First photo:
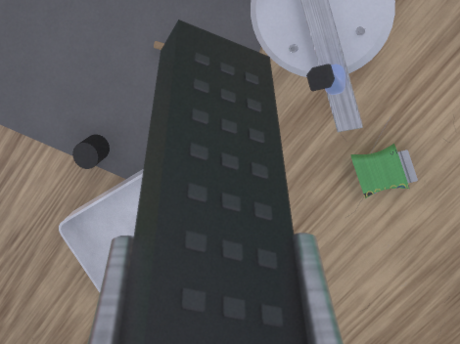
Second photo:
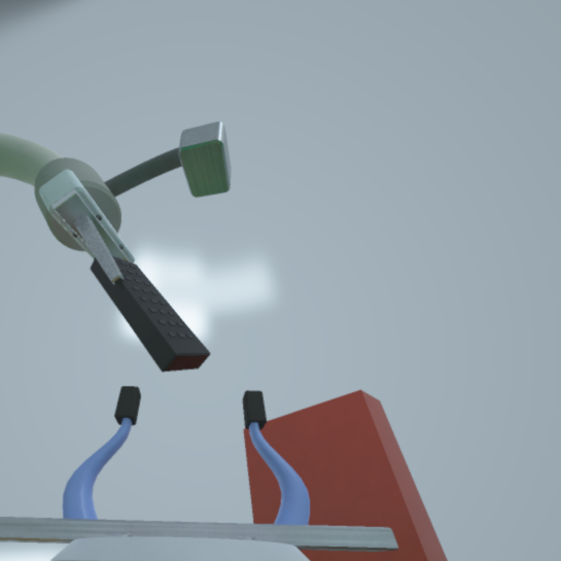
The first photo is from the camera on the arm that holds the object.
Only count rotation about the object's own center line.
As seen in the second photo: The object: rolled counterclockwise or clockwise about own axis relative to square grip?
counterclockwise
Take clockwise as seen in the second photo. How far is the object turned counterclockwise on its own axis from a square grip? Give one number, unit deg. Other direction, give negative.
28
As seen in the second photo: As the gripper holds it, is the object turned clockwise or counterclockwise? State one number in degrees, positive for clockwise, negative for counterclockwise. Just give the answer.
-28
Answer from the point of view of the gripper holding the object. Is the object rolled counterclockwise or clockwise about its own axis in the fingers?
clockwise
